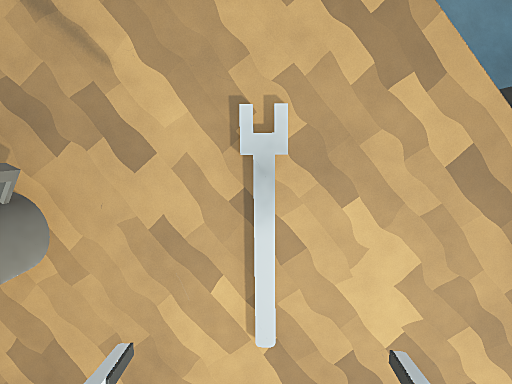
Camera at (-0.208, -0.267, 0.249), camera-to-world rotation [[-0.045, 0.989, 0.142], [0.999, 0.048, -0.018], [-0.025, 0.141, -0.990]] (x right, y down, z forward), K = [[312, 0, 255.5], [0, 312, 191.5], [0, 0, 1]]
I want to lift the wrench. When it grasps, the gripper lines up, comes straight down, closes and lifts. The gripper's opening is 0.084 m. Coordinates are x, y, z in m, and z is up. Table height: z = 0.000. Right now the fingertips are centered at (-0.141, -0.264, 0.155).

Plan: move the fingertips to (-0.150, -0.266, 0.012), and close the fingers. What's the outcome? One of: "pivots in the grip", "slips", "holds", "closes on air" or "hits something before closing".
closes on air

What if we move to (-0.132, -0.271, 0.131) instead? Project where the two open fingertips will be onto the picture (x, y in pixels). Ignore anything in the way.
(143, 329) and (348, 335)

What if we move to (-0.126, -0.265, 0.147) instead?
(141, 370) and (372, 377)

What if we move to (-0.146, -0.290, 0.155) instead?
(58, 329) and (312, 336)
